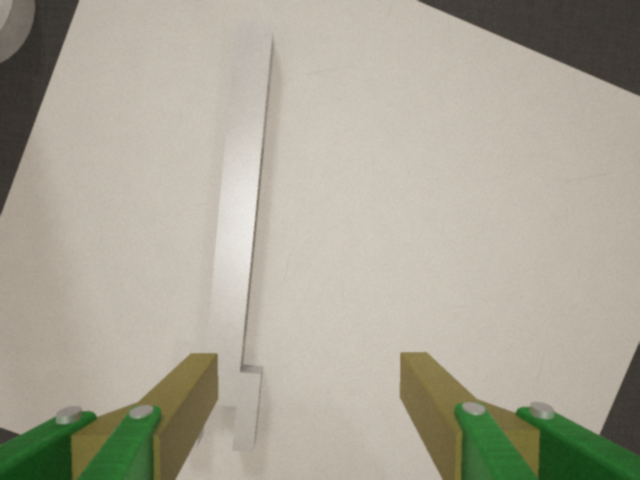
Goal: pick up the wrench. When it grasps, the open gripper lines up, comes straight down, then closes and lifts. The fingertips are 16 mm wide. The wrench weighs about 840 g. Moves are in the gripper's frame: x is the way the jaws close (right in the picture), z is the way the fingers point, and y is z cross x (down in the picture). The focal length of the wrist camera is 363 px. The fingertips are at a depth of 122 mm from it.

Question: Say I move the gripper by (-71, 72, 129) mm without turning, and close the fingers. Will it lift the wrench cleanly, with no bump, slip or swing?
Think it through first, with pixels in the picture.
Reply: Open fingertips: (162, 401) and (250, 401)
Their height above the table: 7 mm
Way in: a finger hits the wrench at (258, 393).
Answer: No.
